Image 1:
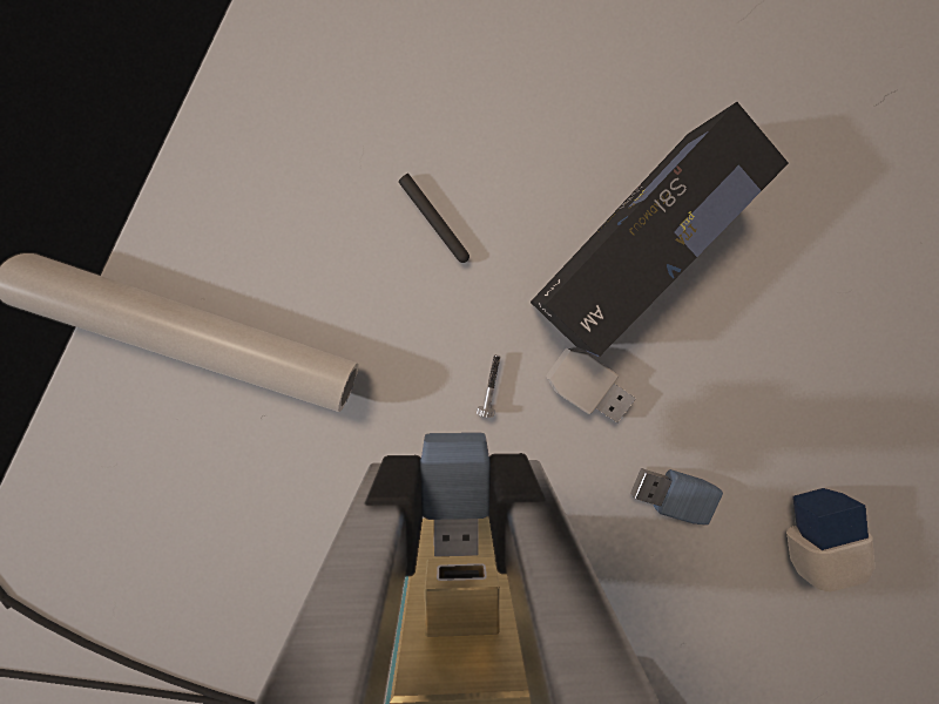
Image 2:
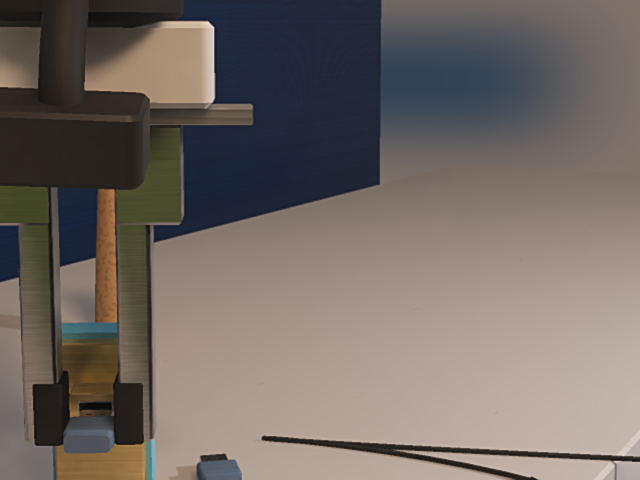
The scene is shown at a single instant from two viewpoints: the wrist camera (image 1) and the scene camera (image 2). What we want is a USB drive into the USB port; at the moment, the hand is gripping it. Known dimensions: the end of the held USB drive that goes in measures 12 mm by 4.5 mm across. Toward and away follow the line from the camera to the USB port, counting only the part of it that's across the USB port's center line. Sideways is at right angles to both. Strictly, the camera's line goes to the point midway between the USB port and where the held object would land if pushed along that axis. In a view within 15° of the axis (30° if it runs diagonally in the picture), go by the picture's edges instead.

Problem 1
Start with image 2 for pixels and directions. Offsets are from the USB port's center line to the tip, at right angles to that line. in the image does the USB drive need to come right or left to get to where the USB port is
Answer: left
